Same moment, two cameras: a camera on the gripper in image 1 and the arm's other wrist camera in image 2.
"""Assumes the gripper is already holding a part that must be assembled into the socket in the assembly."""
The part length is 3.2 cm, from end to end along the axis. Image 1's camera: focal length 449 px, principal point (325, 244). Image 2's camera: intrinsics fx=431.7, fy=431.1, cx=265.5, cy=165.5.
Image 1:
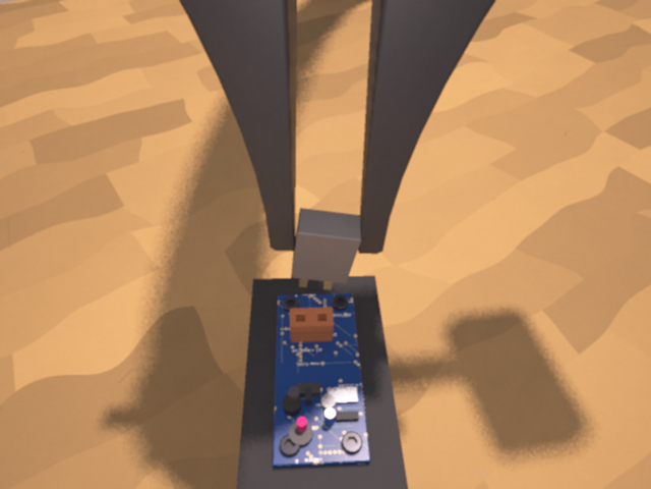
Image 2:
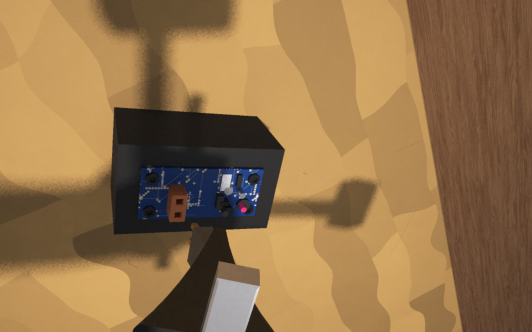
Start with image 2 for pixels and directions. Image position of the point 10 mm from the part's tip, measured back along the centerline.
(199, 243)

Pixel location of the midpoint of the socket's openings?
(178, 208)

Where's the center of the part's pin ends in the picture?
(192, 232)

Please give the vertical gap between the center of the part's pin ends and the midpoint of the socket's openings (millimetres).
22.5

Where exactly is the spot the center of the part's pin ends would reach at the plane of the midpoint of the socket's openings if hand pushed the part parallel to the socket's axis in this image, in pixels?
(184, 206)

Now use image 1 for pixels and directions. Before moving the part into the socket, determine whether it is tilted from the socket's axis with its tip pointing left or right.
left

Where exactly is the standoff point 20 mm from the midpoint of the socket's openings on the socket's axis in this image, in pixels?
(310, 283)

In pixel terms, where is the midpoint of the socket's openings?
(311, 316)

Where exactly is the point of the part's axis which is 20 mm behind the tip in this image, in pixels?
(323, 249)

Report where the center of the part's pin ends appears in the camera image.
(315, 285)

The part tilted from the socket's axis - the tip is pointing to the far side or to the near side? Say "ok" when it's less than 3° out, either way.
far side

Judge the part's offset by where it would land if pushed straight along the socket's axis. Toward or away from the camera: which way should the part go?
Away from the camera

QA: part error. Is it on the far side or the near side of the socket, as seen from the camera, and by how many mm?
Near side, 2.6 mm

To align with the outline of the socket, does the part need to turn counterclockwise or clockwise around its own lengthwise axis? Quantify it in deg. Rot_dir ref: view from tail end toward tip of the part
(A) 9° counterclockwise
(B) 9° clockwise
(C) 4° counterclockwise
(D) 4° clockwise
C

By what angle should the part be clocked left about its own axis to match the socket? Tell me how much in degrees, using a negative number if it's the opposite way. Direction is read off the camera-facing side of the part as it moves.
-4

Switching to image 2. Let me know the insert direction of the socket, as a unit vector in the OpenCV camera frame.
[-0.33, -0.47, 0.82]

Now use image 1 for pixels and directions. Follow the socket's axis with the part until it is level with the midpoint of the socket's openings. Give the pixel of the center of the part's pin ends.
(315, 322)

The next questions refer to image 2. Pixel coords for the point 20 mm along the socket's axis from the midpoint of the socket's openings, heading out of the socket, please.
(185, 232)
